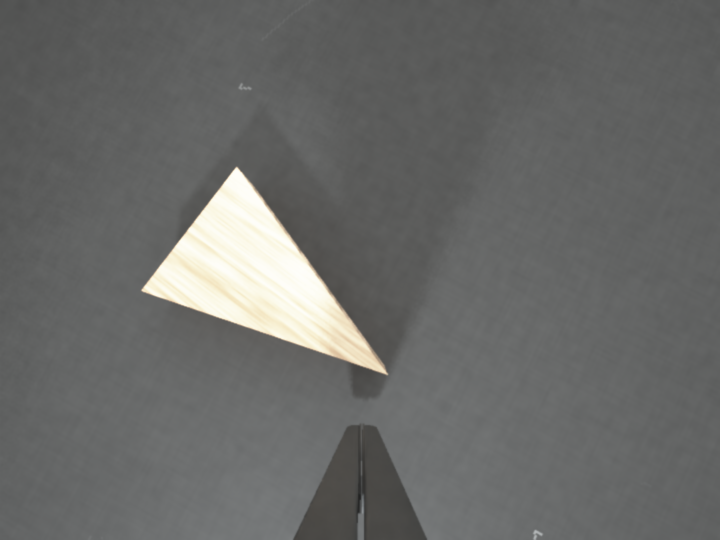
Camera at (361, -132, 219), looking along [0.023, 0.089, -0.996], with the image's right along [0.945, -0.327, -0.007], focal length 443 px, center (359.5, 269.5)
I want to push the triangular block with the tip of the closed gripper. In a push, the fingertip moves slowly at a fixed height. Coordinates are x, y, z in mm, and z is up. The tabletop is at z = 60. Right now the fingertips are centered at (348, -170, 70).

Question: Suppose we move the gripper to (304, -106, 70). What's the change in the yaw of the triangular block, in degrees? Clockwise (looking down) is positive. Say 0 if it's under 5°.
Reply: 9
